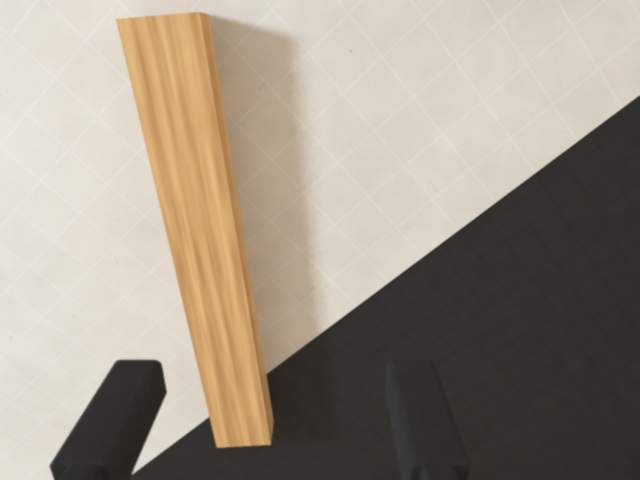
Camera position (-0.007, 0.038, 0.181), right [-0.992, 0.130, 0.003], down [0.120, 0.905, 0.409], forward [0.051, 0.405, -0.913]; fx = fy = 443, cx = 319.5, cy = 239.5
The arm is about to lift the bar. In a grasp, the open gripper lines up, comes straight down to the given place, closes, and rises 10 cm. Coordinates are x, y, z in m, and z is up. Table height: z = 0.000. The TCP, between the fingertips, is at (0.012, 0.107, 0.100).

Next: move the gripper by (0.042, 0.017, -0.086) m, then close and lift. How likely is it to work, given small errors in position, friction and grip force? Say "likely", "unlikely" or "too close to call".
too close to call

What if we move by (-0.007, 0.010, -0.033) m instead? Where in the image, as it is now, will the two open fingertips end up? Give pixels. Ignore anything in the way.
(228, 325) and (395, 325)

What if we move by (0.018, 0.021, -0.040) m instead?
(169, 347) and (321, 347)

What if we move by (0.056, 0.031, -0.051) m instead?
(85, 363) and (222, 362)

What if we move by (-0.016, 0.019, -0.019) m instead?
(258, 377) and (436, 377)
